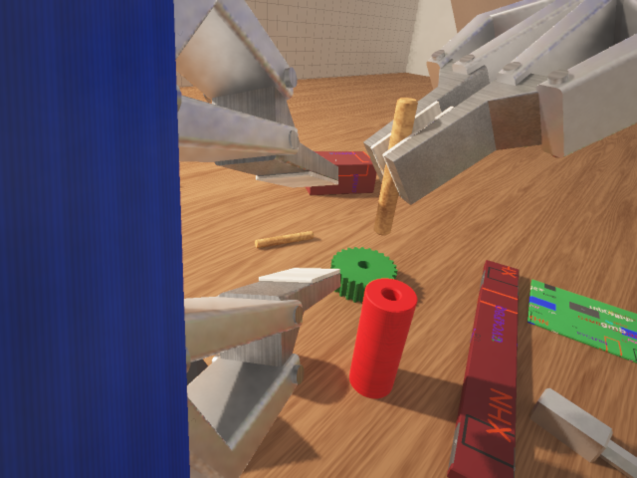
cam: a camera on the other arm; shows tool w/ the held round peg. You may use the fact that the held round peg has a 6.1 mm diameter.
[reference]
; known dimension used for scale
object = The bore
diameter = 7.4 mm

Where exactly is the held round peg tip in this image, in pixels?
(381, 232)

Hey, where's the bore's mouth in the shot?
(391, 293)

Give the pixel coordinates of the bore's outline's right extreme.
(400, 295)

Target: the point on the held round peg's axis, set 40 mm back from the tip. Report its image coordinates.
(404, 118)

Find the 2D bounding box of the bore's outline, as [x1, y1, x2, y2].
[382, 288, 400, 299]

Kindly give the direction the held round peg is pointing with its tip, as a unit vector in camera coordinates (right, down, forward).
[-0.08, 0.85, 0.52]

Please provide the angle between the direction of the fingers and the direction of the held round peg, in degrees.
57°

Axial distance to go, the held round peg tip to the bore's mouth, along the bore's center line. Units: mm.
30 mm

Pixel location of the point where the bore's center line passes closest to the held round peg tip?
(406, 230)

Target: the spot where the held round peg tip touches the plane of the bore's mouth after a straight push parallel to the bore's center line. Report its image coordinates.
(369, 296)

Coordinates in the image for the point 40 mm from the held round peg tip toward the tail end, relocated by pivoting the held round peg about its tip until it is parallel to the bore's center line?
(404, 118)

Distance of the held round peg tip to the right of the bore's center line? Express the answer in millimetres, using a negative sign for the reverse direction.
-8

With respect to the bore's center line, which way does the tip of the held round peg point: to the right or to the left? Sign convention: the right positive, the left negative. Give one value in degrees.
0

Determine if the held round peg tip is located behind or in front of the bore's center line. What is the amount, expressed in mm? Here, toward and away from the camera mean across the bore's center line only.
in front, 5 mm

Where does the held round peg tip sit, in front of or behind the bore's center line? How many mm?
in front, 5 mm
